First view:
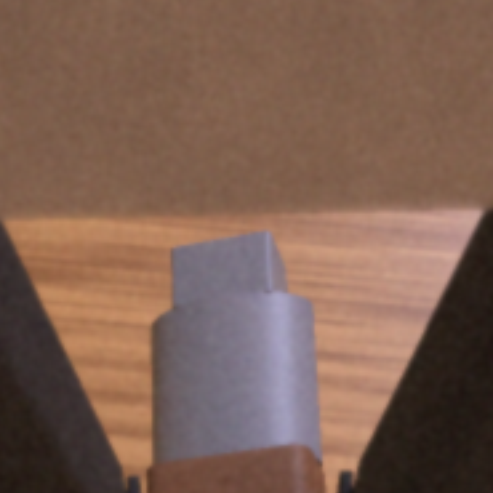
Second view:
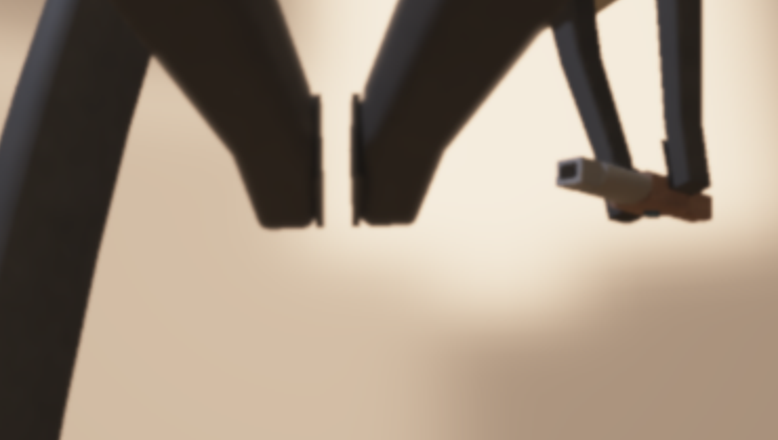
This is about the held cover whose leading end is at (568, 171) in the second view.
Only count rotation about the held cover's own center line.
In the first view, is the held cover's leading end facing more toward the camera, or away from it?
away
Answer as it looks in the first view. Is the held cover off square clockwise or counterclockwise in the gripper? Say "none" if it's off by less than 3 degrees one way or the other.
counterclockwise
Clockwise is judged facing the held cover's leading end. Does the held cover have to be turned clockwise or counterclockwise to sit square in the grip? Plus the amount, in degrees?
15 degrees counterclockwise
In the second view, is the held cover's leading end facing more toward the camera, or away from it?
toward
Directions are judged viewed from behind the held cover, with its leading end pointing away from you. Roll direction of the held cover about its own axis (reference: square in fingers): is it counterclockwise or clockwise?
counterclockwise
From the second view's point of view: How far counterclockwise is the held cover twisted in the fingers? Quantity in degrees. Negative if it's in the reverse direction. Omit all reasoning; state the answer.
-15
